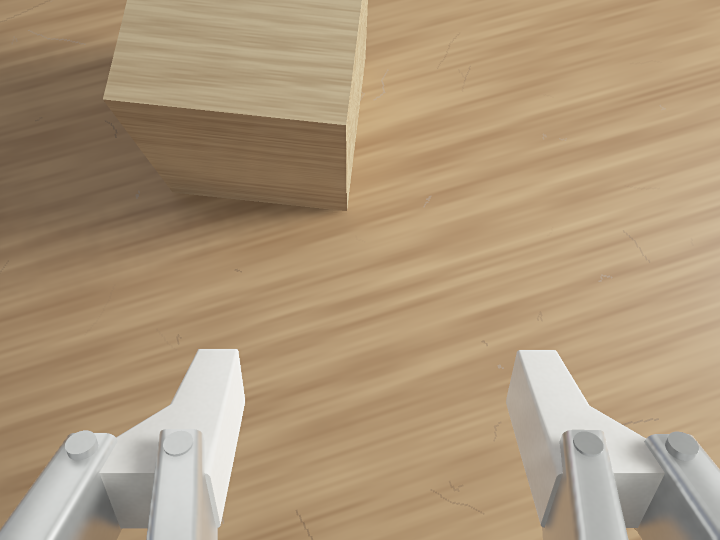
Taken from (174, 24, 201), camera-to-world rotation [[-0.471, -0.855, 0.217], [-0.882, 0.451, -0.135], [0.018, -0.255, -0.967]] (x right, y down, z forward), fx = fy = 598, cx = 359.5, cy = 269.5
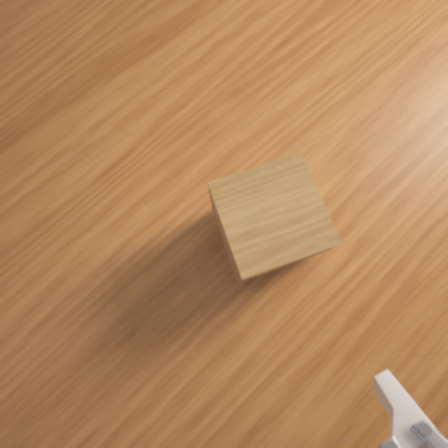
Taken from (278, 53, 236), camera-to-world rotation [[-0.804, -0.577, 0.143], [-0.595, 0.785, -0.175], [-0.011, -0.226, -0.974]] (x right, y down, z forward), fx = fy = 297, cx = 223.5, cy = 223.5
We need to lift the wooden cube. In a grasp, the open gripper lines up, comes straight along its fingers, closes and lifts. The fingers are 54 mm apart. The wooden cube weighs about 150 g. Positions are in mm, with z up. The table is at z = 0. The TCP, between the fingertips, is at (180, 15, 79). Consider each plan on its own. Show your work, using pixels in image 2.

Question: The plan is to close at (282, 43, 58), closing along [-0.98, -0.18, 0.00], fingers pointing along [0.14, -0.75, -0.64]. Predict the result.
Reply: Open fingertips: (191, 255) and (273, 295)
Their height above the table: 58 mm
Way in: clear.
The fingers overlap it by 2 mm from their tips.
They meet a corner or a slope.
That's too steep for friction to hold.
Answer: It slips out as the fingers close.

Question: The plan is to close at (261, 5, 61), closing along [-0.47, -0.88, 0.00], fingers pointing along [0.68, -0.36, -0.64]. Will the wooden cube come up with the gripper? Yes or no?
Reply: Open fingertips: (257, 263) and (337, 225)
Their height above the table: 61 mm
Way in: a finger hits the wooden cube at (261, 272).
Answer: No
